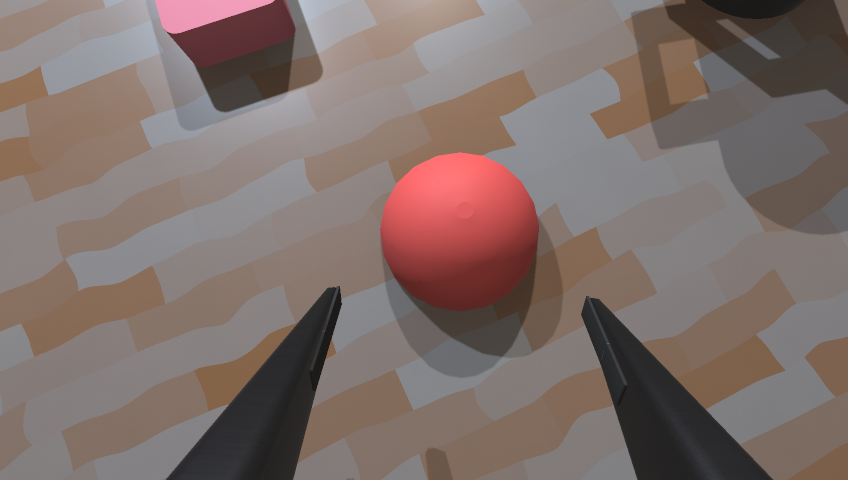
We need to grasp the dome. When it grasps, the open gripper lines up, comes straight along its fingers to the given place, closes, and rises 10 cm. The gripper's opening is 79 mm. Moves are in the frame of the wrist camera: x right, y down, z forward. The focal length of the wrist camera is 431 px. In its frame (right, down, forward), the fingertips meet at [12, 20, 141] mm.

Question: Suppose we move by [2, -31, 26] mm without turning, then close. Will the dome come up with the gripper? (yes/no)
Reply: no
